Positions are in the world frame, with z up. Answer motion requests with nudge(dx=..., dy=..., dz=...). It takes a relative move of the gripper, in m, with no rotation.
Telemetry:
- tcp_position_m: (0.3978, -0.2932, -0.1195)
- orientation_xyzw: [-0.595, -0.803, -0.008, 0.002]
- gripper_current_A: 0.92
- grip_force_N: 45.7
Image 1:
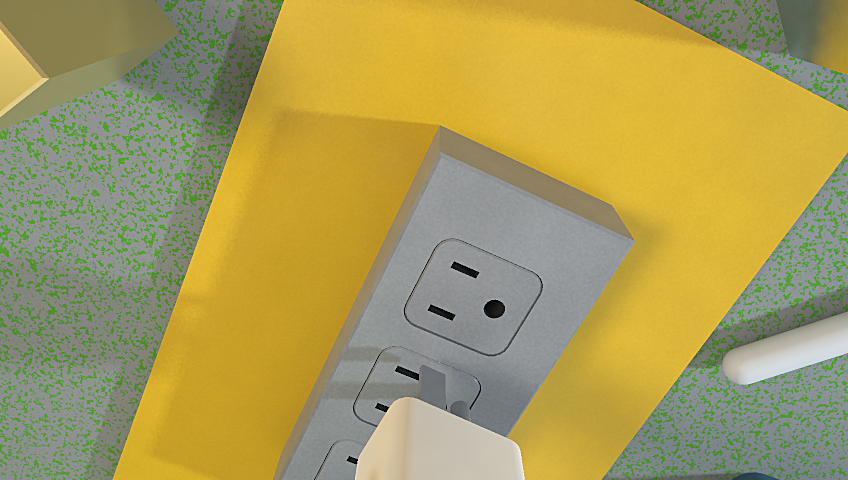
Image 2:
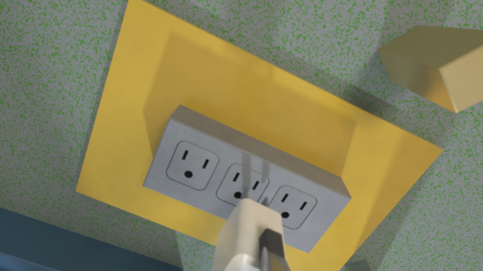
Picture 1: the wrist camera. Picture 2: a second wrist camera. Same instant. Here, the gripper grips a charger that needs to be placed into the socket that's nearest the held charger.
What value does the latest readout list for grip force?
45.7 N
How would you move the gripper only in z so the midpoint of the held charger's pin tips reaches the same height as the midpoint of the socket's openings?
nudge(dx=0.0000, dy=0.0000, dz=-0.0060)
